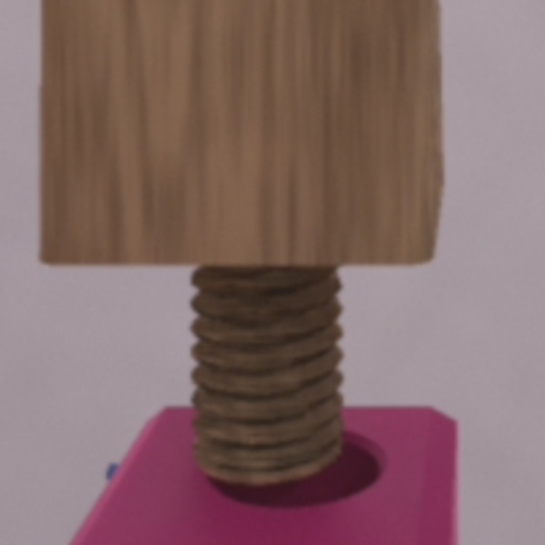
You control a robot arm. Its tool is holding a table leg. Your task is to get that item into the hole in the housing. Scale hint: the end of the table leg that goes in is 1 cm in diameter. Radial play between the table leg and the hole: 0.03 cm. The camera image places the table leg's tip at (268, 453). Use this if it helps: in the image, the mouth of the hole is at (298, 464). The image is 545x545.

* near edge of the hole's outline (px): (299, 503)
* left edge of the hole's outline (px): (215, 470)
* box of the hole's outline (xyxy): [215, 430, 379, 503]
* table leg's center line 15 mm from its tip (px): (266, 229)
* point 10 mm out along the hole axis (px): (296, 313)
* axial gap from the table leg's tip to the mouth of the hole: 0 mm
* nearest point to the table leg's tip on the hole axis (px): (298, 462)
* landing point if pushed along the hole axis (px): (268, 455)
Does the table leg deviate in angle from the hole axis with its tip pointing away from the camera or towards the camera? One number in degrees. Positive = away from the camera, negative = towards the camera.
0
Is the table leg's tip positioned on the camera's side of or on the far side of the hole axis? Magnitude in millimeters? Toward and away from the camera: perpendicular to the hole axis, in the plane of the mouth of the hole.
2 mm to the far side
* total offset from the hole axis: 3 mm
